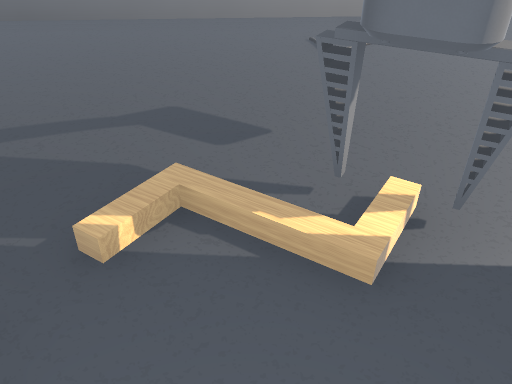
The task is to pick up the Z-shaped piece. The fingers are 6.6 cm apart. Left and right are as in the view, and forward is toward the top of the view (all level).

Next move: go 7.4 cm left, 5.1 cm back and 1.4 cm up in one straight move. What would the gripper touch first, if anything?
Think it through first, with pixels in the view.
Path of the gripper's tip: (395, 188) to (277, 218)
Height above the table: 1.4 cm to 2.8 cm
Nothing is in the way.
Answer: Nothing
